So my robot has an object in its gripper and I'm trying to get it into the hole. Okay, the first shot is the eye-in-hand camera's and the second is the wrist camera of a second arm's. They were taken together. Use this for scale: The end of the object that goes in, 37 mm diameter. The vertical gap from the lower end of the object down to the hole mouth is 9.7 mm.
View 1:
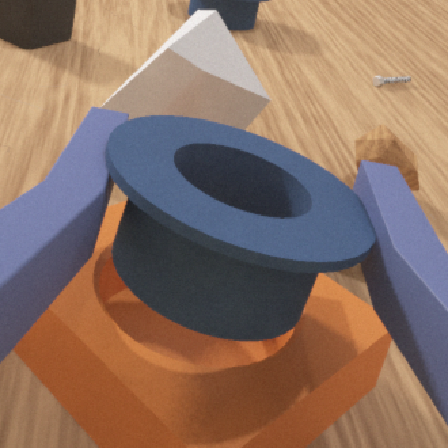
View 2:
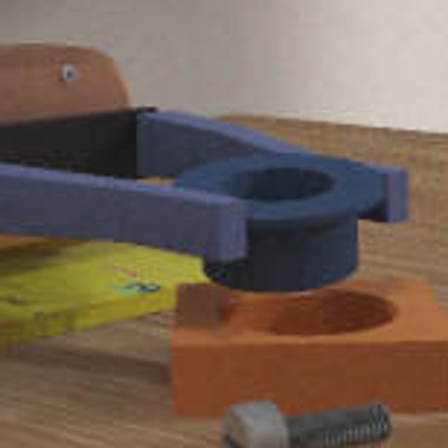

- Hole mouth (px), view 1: (200, 286)
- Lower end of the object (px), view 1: (208, 272)
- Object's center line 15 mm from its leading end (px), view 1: (234, 201)
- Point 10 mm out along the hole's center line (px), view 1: (210, 244)
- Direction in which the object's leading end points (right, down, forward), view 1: [-0.32, 0.92, 0.24]
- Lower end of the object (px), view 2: (280, 264)
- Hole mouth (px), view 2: (306, 310)
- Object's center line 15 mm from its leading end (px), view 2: (278, 204)
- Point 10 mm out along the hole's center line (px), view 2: (306, 268)
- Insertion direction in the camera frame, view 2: [0.00, 0.99, 0.15]
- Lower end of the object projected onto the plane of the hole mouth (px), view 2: (280, 303)
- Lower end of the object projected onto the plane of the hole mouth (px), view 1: (198, 314)
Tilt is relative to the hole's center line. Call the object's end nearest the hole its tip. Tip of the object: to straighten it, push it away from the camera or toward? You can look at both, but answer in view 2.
Toward
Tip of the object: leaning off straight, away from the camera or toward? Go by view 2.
Away
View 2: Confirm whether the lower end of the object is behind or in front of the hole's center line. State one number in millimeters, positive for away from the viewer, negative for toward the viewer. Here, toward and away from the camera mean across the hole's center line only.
6.1
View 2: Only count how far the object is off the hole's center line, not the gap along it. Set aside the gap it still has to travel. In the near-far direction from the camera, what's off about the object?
It's too far from the camera.
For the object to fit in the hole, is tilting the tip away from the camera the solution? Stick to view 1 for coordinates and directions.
Yes
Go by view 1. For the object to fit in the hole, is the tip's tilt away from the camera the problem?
No
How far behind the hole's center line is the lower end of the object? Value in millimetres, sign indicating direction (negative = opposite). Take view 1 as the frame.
-8.5
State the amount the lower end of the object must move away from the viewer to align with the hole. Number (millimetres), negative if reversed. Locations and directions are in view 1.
8.5
